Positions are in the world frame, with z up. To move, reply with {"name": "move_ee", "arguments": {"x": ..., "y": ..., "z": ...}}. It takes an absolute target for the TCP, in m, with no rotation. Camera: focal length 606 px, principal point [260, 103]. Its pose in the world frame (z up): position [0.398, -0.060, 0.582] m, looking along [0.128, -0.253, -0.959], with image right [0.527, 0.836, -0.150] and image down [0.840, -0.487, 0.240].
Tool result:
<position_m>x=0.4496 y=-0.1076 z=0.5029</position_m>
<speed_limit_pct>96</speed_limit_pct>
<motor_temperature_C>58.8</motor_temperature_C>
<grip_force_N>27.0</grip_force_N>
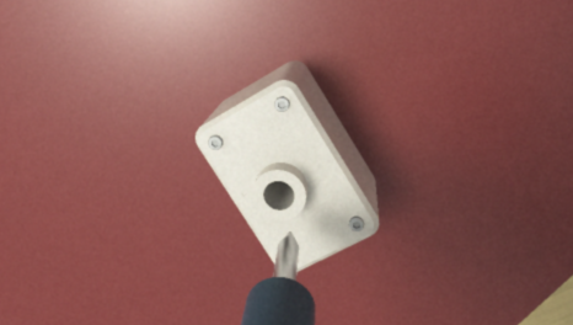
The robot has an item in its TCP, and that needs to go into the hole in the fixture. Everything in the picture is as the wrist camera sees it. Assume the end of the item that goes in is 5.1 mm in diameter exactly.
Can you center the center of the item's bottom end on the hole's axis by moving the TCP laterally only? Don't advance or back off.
{"name": "move_ee", "arguments": {"x": 0.4416, "y": -0.1070, "z": 0.5029}}
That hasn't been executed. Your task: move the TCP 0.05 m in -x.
{"name": "move_ee", "arguments": {"x": 0.3996, "y": -0.1076, "z": 0.5029}}
